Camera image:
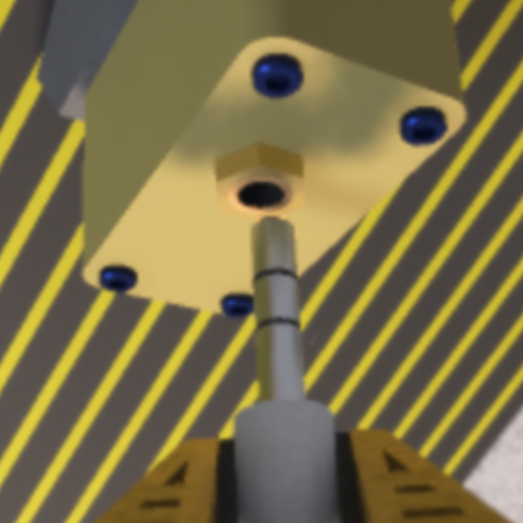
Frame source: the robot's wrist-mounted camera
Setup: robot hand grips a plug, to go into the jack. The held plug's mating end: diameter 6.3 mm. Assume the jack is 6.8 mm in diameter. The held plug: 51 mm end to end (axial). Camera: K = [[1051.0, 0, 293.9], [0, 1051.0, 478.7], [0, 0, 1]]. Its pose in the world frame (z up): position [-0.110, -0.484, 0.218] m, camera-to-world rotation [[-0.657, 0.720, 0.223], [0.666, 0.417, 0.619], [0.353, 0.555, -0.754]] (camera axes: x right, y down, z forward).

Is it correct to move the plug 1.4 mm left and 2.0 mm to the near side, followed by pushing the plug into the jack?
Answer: Yes. It's already straight, so go ahead.
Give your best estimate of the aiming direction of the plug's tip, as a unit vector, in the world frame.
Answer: [-0.57, -0.23, -0.79]
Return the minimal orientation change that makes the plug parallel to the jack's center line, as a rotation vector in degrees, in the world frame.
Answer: [0, 0, 0]
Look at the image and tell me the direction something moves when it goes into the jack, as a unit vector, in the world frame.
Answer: [-0.57, -0.23, -0.79]
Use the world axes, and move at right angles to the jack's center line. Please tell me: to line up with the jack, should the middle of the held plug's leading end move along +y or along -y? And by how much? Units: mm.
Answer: -y, 2.4 mm
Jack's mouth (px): (260, 195)
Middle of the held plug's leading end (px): (271, 224)
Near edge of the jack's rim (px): (259, 181)
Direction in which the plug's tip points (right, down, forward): [-0.06, -0.94, 0.32]
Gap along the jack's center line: 3.5 mm
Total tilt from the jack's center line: 0°
